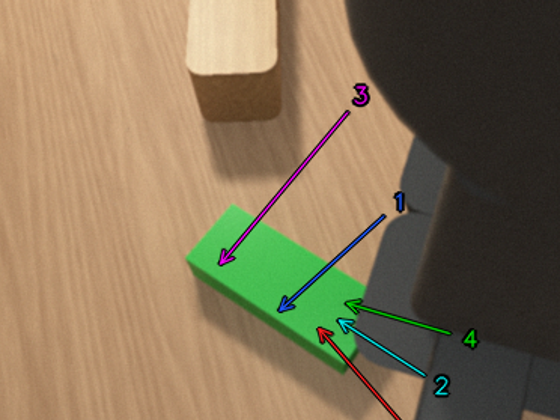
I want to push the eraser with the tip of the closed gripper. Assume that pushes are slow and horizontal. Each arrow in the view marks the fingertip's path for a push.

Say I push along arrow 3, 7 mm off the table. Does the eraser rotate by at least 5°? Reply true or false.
true
